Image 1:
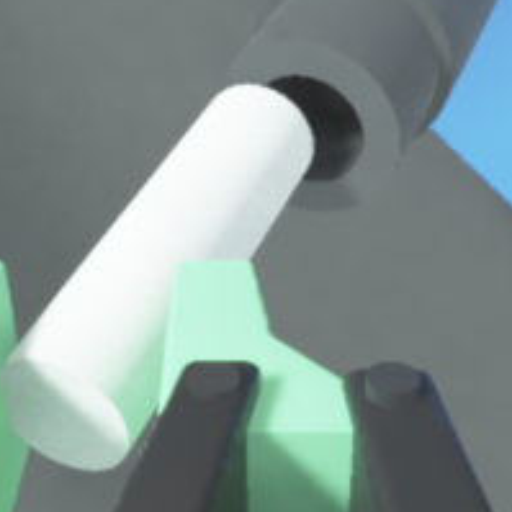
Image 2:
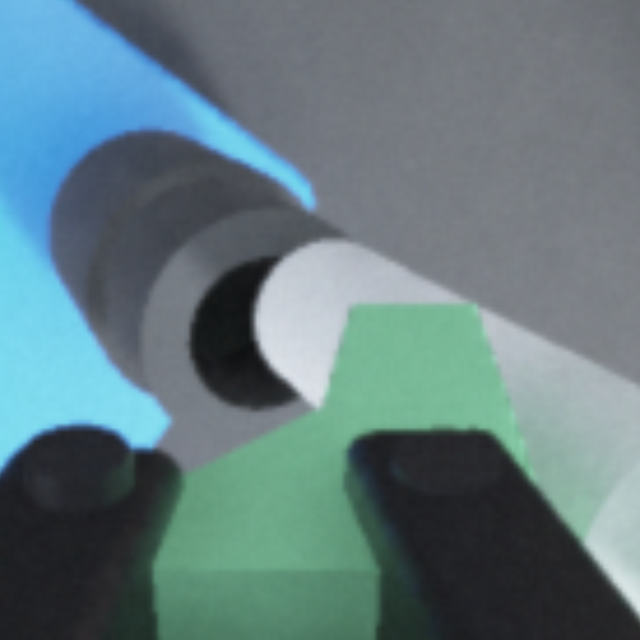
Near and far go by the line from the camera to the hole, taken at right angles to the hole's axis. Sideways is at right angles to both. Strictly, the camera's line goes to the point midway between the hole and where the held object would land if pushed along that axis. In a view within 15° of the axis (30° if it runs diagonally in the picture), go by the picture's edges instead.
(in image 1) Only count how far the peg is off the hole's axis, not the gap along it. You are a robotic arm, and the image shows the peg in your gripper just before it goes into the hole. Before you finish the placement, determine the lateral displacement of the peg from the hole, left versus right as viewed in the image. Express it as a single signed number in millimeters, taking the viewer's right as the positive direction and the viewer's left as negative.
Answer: -4.6 mm
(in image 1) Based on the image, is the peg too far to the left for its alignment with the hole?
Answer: Yes
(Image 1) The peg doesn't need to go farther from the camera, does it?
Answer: No, it doesn't.
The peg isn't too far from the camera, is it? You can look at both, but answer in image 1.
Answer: Yes, it is.
